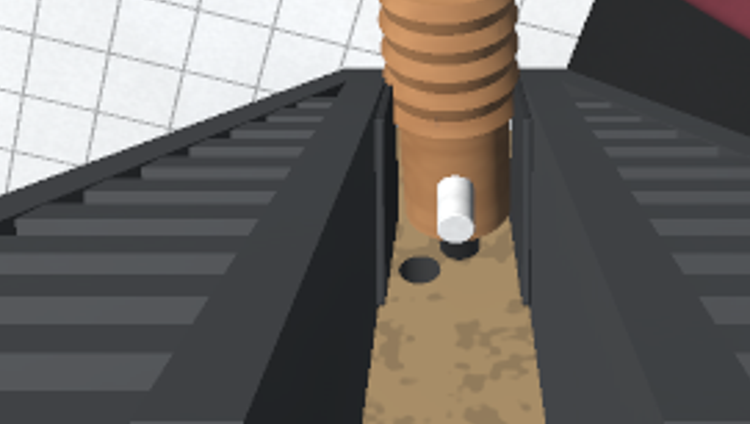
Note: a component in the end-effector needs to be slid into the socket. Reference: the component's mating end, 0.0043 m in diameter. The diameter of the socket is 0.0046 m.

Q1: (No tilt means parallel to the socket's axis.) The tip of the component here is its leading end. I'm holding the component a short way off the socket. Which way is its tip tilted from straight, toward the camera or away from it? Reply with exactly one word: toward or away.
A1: away
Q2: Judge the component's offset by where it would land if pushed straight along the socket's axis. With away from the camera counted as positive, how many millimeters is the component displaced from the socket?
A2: -6 mm
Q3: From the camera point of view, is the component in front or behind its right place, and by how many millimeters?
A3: In front, 6 mm
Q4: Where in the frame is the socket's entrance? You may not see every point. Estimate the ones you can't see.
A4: [419, 269]
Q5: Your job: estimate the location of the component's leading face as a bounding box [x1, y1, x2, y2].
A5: [439, 232, 480, 260]
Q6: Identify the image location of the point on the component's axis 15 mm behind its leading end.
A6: [454, 133]
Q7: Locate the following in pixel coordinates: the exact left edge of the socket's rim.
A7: [398, 270]
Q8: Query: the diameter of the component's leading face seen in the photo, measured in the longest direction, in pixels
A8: 41
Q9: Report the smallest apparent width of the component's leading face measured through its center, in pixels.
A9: 28
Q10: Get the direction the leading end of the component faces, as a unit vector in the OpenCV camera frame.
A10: [0.04, 0.79, 0.61]
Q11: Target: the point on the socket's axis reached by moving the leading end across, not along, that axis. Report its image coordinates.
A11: [417, 208]
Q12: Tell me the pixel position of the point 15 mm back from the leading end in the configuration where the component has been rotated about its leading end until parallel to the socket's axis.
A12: [457, 130]
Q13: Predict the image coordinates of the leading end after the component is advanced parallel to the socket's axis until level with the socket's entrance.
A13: [461, 308]
